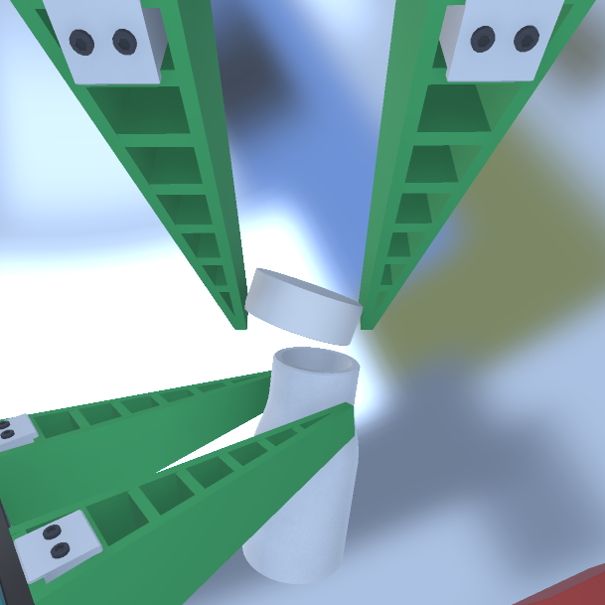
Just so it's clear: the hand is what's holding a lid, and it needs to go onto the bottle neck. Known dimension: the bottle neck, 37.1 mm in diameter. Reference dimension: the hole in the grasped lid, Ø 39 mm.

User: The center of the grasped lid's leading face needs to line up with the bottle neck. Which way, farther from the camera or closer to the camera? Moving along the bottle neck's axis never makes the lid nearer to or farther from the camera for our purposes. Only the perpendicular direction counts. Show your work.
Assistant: Leading end at x=297, y=324, bottle neck at x=316, y=358
Gap along the axis ≈ 16.7 mm
Pushed straight on, it lands at x=292, y=365
Its miss has a component of 9.2 px closer to the camera
Scale that way ≈ 0.73 px/mm
Offset = 9.2 / 0.73 = 12.6 mm
=> Farther
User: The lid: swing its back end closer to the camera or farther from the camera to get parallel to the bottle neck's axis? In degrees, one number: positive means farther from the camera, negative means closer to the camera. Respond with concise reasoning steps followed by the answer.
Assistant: Leading end at x=297, y=324
10 mm back along its center line: x=305, y=300
If it were straight, that would be at x=299, y=299
The difference has a component of 0.4 px farther from the camera
At about 0.48 px/mm, that's 0.4 / 0.48 = 0.8 mm
Its back end leans asin(0.8 / 10) = 5° that way, so its leading end points closer to the camera
=> -5
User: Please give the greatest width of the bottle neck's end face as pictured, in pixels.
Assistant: 84 px
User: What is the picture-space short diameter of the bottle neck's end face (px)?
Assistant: 25 px
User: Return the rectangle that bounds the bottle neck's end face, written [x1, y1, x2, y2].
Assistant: [275, 346, 358, 373]
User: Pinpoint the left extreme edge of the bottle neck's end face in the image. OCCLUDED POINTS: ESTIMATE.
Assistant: x=275, y=353
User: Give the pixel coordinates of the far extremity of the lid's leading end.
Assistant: x=298, y=317
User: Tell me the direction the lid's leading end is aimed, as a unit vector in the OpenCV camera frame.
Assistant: [-0.33, 0.92, 0.19]
